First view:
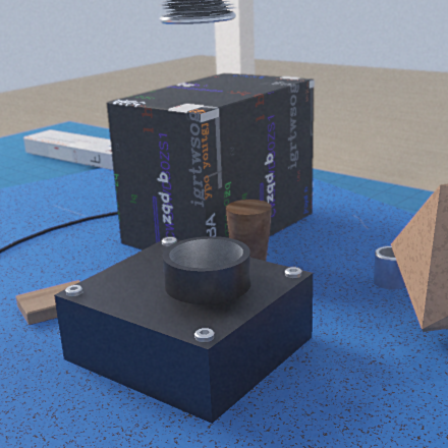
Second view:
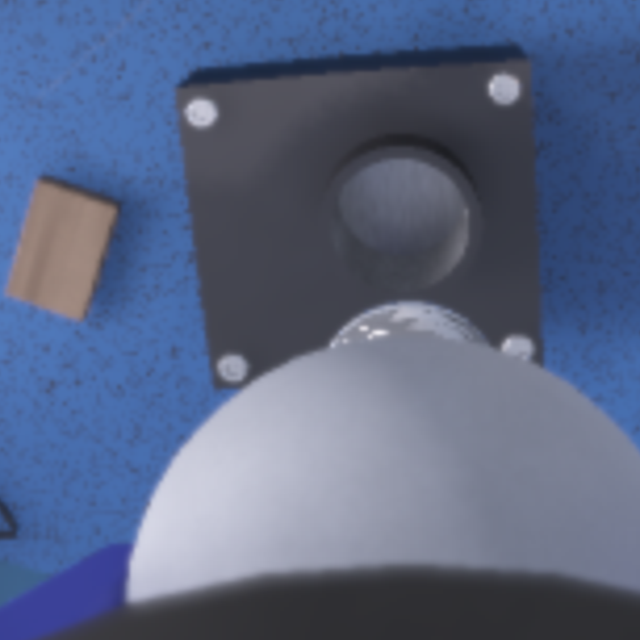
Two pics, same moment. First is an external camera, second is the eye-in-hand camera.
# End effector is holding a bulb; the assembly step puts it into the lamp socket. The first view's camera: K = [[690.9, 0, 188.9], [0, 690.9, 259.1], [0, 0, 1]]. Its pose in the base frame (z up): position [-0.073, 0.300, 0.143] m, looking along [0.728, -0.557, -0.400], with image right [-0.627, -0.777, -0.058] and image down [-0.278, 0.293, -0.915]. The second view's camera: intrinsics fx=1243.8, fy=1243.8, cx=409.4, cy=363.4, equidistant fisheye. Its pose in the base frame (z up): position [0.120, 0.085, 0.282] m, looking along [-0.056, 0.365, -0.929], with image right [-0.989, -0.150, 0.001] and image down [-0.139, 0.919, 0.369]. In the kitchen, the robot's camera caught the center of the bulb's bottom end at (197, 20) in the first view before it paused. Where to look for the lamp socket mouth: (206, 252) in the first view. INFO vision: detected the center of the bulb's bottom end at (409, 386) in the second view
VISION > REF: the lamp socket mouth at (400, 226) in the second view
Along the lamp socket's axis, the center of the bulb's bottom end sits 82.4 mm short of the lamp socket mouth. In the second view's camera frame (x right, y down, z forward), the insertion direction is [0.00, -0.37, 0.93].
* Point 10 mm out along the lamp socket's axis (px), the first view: (204, 227)
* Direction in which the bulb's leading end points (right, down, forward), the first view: [0.06, 0.92, 0.40]
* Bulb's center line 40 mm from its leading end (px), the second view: (409, 527)
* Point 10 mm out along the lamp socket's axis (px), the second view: (400, 240)
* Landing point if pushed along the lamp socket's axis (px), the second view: (409, 226)
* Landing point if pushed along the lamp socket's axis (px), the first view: (209, 254)

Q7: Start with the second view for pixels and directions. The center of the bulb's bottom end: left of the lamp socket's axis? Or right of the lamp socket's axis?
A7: Right

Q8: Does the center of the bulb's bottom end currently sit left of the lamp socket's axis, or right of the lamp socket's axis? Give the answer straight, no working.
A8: Right

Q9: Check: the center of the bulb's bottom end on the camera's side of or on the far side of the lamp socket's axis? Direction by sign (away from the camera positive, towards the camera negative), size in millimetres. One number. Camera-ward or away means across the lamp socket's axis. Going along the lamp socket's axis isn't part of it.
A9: 0.1

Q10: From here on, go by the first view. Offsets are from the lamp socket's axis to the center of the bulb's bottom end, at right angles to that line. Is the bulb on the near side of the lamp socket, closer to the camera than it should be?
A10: Yes

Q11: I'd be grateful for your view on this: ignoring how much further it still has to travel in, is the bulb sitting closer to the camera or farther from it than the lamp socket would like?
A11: closer

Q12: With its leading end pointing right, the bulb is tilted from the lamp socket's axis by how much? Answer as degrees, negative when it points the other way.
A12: 0
